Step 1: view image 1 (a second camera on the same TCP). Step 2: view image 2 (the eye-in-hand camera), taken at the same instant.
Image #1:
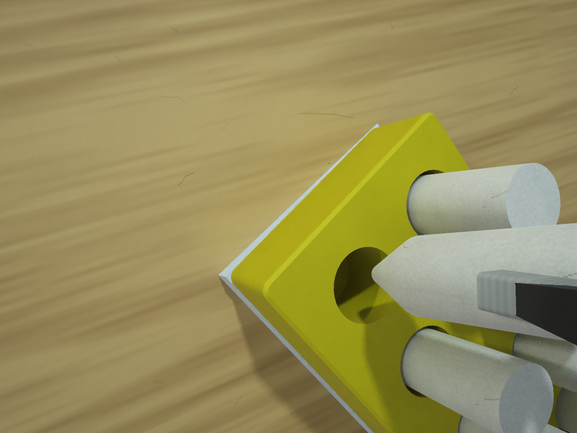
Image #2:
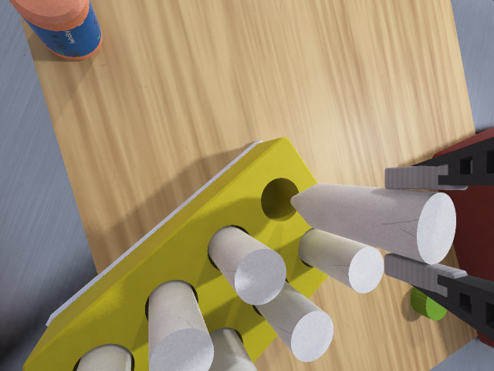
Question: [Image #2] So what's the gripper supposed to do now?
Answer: Tilt the grasped component's tail end 6° toward the camera, pivoting on its tip. Move the grasped component 5 mm toward the camera. Then guide it straight in.
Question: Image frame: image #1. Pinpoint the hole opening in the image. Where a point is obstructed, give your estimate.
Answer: [367, 285]
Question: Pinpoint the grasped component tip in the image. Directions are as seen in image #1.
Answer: [378, 274]
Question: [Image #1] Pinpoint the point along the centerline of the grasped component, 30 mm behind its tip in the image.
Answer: [449, 277]
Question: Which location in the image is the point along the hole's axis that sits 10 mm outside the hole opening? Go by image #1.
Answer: [385, 290]
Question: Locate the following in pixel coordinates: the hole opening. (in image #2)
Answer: [281, 200]
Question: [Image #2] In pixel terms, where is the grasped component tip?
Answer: [294, 200]
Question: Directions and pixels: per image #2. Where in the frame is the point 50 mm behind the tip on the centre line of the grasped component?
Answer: [375, 216]
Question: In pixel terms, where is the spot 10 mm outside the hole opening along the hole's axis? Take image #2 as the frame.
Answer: [290, 201]
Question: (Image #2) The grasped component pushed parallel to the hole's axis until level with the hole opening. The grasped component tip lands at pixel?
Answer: [287, 199]
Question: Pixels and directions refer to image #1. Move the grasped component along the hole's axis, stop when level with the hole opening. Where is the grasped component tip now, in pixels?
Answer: [366, 271]
